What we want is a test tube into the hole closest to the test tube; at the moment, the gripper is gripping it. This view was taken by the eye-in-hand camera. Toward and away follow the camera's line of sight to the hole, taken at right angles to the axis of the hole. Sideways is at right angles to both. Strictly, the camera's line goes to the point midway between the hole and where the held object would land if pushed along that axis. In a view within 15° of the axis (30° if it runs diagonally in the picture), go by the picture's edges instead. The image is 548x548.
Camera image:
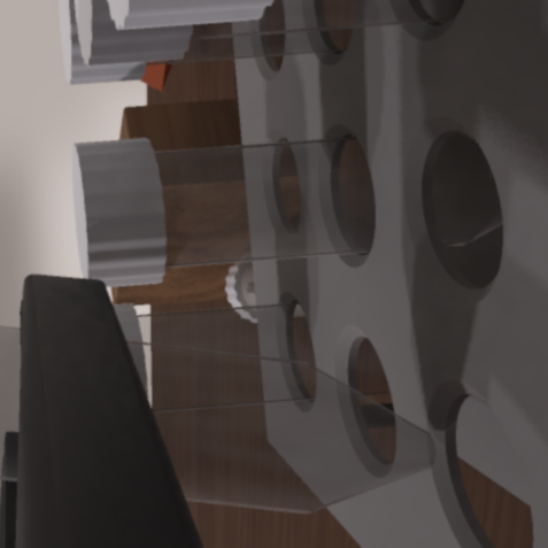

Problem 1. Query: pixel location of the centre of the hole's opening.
[474, 479]

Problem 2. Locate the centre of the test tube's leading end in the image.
[425, 450]

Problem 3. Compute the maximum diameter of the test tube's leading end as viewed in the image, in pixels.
38 px

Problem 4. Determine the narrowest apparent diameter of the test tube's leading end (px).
19 px

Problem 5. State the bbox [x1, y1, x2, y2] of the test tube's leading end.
[416, 431, 435, 469]

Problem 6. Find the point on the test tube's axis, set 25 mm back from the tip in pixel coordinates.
[244, 428]

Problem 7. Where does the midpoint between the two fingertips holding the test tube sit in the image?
[51, 375]

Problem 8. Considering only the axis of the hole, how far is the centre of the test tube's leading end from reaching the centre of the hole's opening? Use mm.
1.6 mm

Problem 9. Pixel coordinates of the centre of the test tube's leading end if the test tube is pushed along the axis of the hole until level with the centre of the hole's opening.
[437, 449]

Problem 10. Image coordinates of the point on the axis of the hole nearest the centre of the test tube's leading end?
[461, 480]

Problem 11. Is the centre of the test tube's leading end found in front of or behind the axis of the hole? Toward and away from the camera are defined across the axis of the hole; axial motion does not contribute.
Behind

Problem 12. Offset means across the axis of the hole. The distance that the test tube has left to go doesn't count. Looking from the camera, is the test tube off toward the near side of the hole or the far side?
Far side

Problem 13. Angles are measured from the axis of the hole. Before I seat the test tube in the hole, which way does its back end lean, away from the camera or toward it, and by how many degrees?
Toward the camera, by 7.2 degrees.

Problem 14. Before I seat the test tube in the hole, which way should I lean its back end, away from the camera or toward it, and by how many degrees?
Away from the camera, by 7.2 degrees.

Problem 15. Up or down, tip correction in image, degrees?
Up 9.9°

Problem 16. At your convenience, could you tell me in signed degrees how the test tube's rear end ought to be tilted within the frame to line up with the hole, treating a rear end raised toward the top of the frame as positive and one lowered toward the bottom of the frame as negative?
-9.9°
